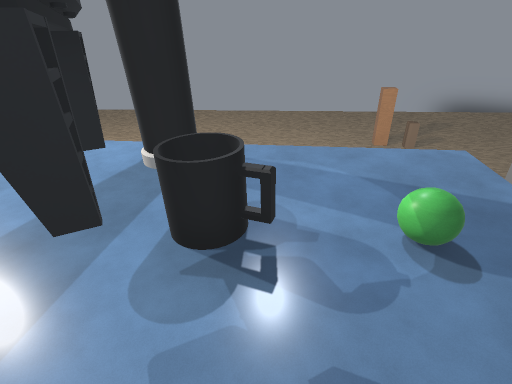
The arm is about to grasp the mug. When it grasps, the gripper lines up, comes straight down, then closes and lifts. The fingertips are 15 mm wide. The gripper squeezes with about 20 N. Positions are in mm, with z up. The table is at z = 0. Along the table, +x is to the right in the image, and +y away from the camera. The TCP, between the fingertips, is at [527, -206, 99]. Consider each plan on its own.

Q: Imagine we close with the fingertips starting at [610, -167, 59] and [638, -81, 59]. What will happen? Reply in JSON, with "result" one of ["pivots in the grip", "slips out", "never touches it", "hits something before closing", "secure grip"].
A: {"result": "secure grip"}

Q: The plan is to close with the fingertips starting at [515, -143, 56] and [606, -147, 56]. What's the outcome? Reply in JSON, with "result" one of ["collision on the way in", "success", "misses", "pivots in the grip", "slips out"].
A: {"result": "slips out"}

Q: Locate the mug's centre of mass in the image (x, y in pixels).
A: [211, 194]

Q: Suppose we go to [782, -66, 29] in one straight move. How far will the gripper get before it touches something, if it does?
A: About 94 mm

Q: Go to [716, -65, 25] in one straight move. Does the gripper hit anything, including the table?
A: Yes

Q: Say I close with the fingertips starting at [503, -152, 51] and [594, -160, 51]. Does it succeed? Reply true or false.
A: false

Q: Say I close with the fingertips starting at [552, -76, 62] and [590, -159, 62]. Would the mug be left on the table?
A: Yes.

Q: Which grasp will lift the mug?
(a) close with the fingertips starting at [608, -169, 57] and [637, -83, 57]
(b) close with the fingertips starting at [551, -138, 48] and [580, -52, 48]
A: (a)

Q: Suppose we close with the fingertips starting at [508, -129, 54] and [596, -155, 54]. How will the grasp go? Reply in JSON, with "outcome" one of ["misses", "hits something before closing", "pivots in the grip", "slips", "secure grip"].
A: {"outcome": "slips"}

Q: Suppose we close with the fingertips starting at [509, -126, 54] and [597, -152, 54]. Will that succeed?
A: No.
